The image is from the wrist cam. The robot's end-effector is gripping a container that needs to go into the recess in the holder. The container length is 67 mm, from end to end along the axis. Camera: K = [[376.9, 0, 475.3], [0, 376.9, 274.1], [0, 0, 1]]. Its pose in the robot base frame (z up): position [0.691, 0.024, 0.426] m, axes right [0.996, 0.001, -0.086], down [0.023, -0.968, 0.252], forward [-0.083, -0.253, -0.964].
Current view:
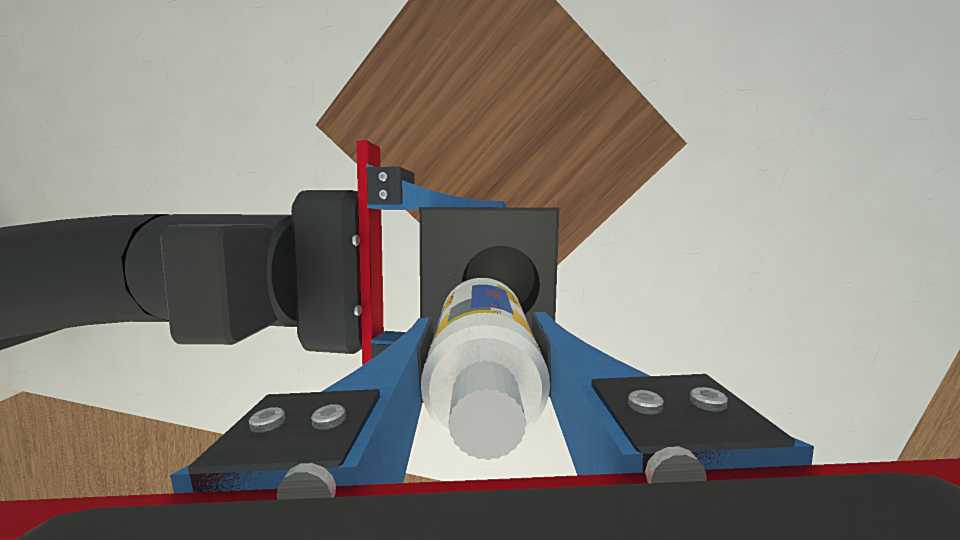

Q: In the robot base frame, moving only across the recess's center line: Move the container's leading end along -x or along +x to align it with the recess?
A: +x

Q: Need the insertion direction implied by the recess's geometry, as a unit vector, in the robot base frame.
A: [-0.02, -0.14, -0.99]

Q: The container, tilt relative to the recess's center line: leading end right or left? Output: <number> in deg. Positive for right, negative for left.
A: -3

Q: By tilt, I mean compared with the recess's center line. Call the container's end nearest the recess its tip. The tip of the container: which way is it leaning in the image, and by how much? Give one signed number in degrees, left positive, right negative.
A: 3°

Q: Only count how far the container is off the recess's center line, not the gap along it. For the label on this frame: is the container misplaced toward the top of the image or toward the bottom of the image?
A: Bottom

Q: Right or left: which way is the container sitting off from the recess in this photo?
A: left

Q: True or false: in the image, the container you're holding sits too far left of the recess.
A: True

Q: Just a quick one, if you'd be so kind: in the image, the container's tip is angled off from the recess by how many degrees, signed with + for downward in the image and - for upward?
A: -4°

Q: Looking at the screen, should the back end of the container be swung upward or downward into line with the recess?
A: upward

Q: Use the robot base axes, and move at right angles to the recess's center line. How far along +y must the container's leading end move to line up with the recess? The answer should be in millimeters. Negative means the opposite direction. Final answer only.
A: +7.0

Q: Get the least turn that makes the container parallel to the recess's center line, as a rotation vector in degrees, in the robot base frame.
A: [-4, -3, 1]

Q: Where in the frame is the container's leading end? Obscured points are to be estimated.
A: (481,315)

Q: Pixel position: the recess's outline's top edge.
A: (500,245)

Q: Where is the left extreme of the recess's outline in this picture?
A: (461,284)

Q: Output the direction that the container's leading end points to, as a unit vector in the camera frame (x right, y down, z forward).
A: [0.00, -0.18, 0.98]

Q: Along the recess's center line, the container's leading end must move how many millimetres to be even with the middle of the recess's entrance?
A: Can't tell exactly when looking along the axis: about 21 to 38 mm. A look from the side would help.

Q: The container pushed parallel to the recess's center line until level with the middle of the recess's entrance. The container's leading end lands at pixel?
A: (484,301)

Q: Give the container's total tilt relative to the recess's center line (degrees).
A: 5°
